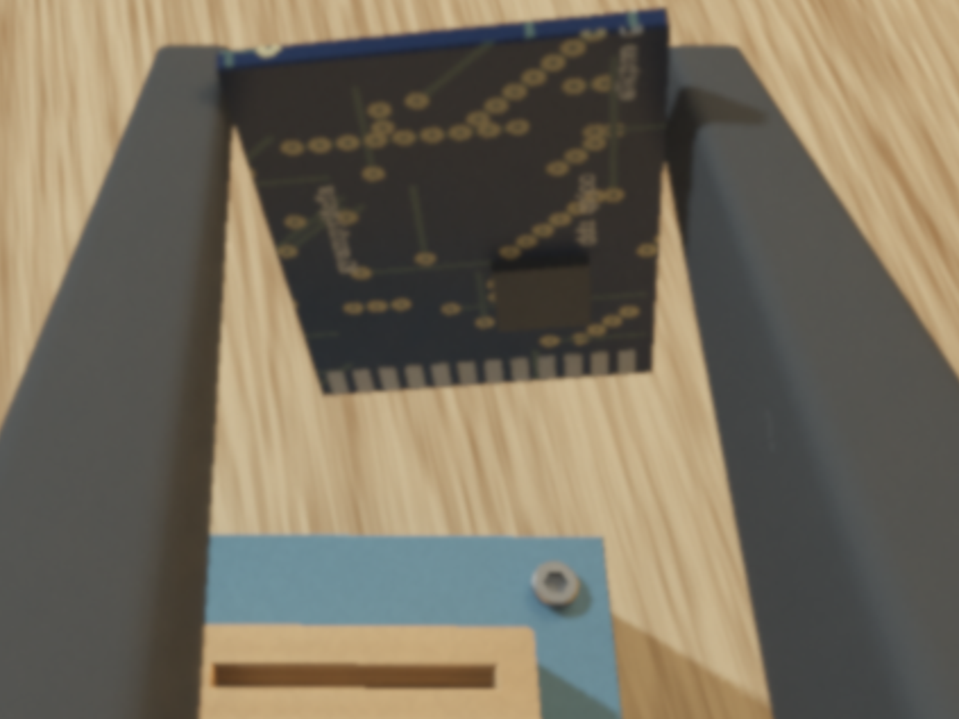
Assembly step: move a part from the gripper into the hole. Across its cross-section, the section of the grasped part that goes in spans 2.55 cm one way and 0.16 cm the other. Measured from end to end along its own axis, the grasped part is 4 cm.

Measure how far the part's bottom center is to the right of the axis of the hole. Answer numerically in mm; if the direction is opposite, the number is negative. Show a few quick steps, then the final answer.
Bottom at x=485, y=376, hole at x=354, y=676
Gap along the axis ≈ 34.6 mm
Pushed straight in, it lands at x=455, y=550
Its miss has a component of 86.2 px to the right
Scale that way ≈ 10.7 px/mm
Offset = 86.2 / 10.7 = 8.1 mm
So: 8.1
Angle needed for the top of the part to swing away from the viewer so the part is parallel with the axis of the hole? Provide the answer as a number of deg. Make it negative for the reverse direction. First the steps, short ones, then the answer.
If it were straight, the part would be seen about 29° from end-on
It's seen about 28° from end-on
Its top leans 29 - 28 = 1° toward the viewer, so its bottom points away from the viewer
So: 1
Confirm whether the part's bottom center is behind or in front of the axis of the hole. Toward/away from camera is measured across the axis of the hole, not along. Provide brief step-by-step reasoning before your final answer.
Bottom at x=485, y=376, hole at x=354, y=676
Gap along the axis ≈ 34.6 mm
Pushed straight in, it lands at x=455, y=550
Its miss has a component of 138.3 px away from the viewer
Scale that way ≈ 10.39 px/mm
Offset = 138.3 / 10.39 = 13.3 mm
So: Behind
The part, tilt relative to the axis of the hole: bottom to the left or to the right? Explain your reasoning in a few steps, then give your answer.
Bottom at x=485, y=376
30 mm back along its center line: x=453, y=147
If it were straight, that would be at x=525, y=141
The difference has a component of 70.3 px to the left
At about 16.3 px/mm, that's 70.3 / 16.3 = 4.3 mm
Its top leans asin(4.3 / 30) = 8° that way, so its bottom points to the right
So: Right
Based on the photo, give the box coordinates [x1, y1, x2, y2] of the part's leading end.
[322, 355, 653, 397]
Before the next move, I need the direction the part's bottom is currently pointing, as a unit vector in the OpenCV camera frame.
[0.15, 0.58, 0.80]
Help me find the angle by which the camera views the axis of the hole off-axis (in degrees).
18°
